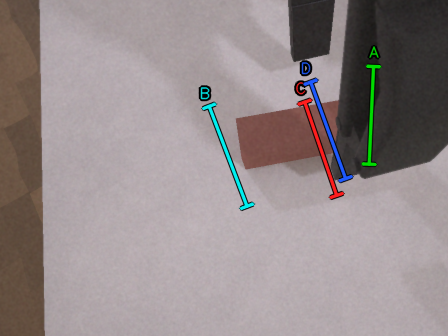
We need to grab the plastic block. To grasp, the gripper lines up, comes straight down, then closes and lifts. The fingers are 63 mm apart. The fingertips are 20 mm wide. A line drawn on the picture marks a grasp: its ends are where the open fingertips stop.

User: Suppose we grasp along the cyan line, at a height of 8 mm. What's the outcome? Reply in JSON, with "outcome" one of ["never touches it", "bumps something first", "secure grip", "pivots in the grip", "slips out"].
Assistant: {"outcome": "slips out"}
